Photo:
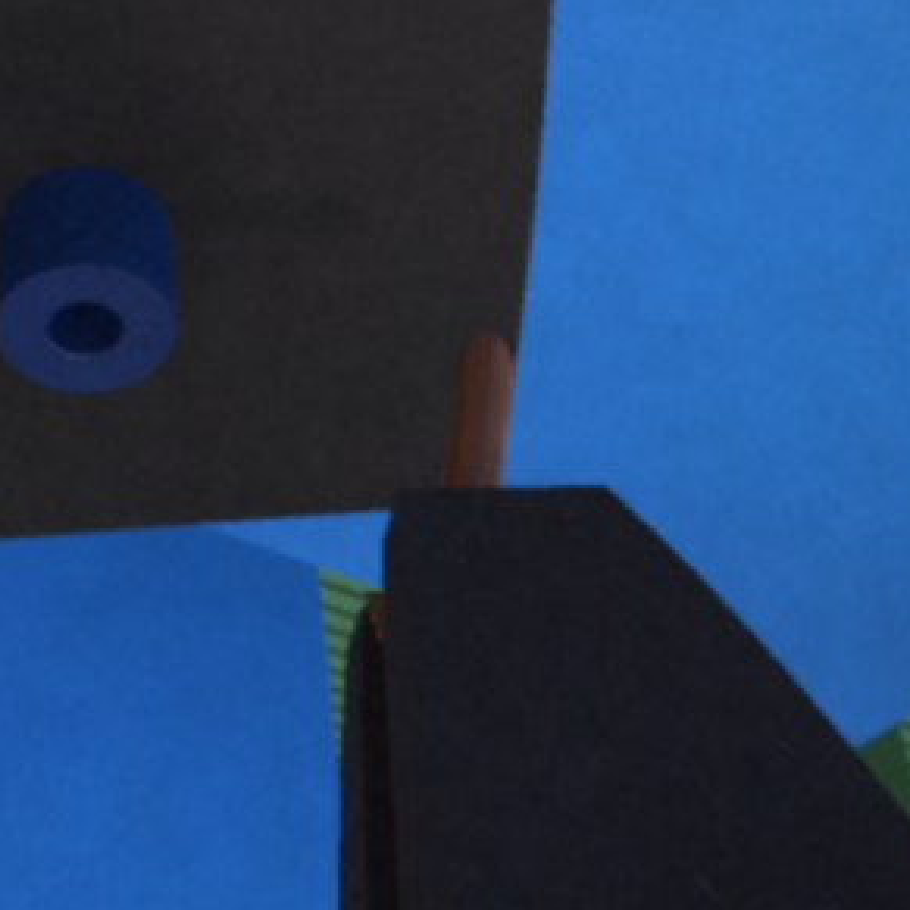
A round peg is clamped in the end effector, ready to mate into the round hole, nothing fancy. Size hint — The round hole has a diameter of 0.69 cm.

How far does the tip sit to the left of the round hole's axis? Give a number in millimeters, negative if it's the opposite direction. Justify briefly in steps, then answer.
Tip at (488, 343), round hole at (85, 331)
Gap along the axis ≈ 2.7 mm
Pushed straight in, it lands at (482, 322)
Its miss has a component of 397.5 px right
Scale that way ≈ 11.03 px/mm
Offset = 397.5 / 11.03 = 36.0 mm
Answer: -36.0

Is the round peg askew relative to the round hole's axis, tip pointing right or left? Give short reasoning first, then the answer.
Tip at (488, 343)
10 mm back along its center line: (478, 425)
If it were straight, that would be at (509, 429)
The difference has a component of 30.2 px left
At about 11.37 px/mm, that's 30.2 / 11.37 = 2.7 mm
Its tail end leans asin(2.7 / 10) = 16° that way, so its tip points right
Answer: Right
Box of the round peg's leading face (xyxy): [472, 332, 504, 355]
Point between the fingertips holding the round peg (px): (469, 561)
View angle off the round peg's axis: 44°
